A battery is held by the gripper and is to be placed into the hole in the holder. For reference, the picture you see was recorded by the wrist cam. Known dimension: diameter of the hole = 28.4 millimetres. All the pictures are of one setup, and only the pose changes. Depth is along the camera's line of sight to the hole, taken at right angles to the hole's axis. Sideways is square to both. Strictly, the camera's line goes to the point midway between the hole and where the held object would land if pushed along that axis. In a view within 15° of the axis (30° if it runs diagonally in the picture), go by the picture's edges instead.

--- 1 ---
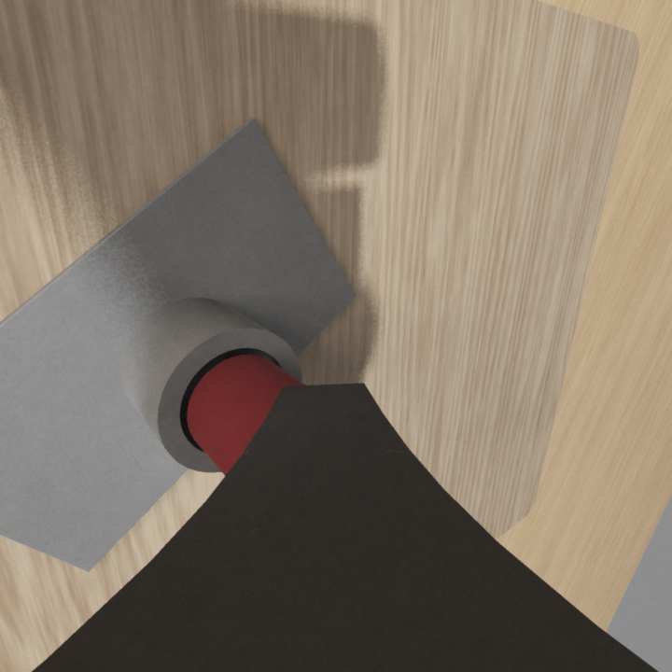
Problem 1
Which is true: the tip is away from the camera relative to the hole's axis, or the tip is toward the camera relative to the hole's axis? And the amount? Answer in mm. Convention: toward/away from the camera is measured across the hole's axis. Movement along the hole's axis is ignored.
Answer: 0.0 mm

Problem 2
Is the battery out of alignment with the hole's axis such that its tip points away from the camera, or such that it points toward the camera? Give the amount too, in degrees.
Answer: 0°

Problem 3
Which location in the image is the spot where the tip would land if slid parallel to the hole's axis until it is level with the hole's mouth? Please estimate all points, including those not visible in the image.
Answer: [236, 402]

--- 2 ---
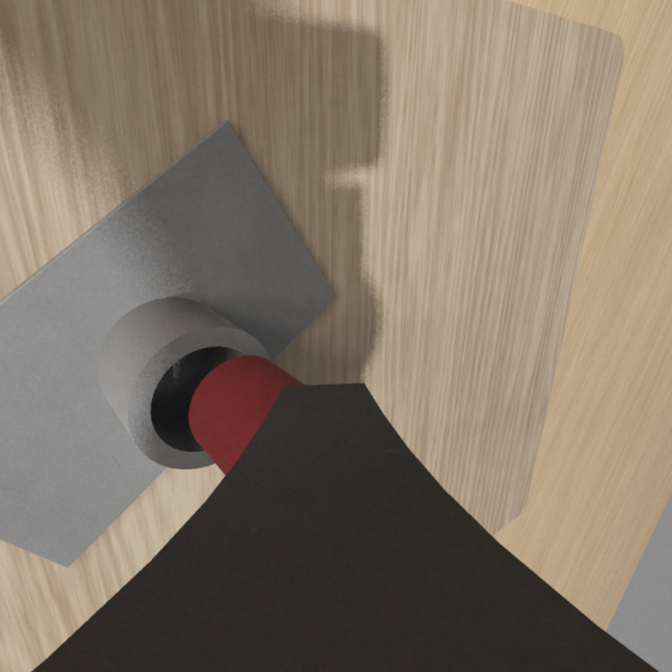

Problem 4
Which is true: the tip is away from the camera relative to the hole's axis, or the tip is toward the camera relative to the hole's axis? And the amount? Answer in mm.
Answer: 2.7 mm away

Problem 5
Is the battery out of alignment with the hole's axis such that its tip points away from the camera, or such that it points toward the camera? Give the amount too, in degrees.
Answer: 1° away

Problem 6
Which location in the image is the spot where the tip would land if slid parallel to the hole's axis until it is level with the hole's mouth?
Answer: [228, 393]

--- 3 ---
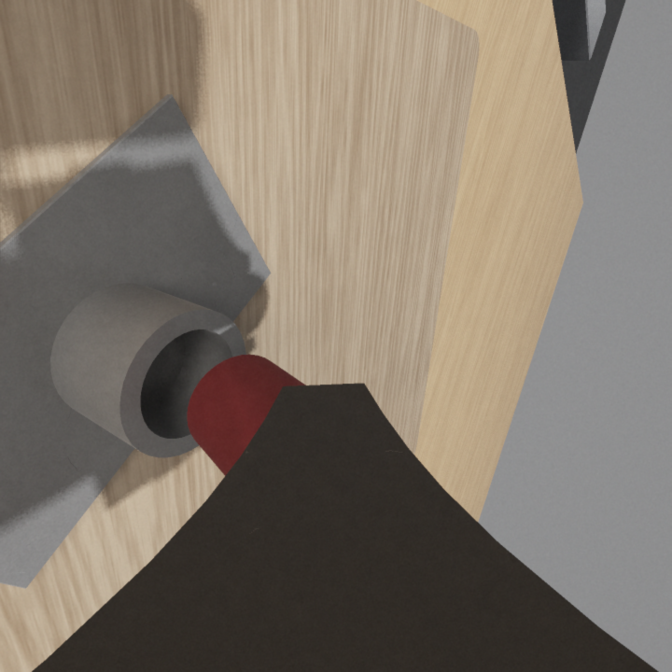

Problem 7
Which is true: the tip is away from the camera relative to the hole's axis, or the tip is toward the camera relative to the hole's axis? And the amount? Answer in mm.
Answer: 4.6 mm away

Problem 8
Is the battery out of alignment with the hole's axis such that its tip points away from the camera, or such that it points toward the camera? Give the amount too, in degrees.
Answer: 15° away

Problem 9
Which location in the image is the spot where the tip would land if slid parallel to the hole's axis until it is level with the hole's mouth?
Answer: [204, 387]
